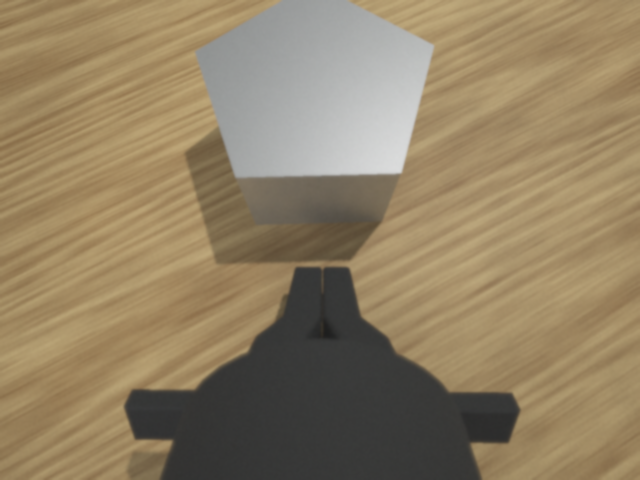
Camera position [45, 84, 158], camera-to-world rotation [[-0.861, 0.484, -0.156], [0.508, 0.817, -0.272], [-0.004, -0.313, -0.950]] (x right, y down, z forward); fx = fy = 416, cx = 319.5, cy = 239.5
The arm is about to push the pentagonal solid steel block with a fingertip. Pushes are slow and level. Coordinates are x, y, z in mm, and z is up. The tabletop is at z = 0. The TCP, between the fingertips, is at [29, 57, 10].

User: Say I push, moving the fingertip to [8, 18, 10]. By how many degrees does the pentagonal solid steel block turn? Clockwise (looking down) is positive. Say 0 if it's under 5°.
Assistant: 0

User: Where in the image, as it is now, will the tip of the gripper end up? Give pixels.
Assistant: [315, 175]

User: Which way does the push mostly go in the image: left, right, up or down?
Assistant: up
